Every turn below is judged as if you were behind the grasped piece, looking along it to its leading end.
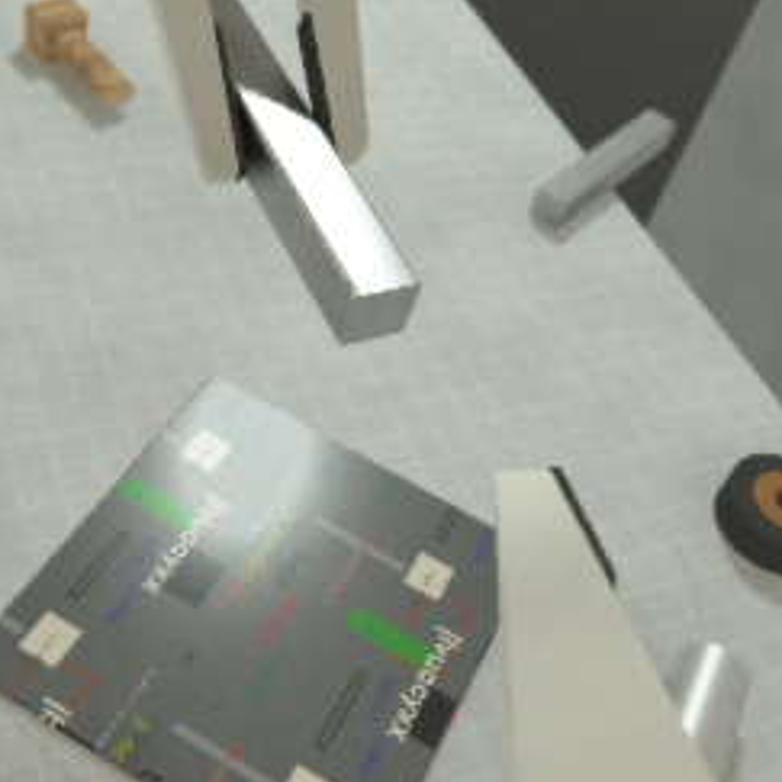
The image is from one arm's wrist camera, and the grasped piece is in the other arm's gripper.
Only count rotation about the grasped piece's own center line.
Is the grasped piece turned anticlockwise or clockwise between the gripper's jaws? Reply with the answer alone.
anticlockwise
